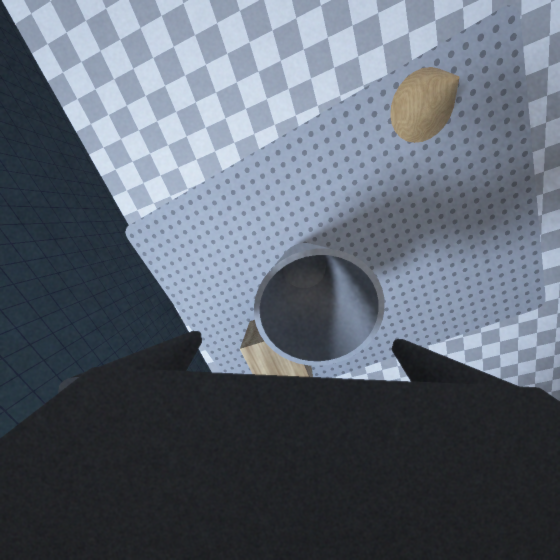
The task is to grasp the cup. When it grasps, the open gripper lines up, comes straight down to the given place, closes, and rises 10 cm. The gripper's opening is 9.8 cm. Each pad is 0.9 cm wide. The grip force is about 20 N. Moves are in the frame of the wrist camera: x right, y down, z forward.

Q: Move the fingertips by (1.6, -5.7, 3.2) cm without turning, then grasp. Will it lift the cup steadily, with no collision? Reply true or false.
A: false

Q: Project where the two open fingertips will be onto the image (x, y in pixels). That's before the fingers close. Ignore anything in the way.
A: (243, 239) and (389, 243)
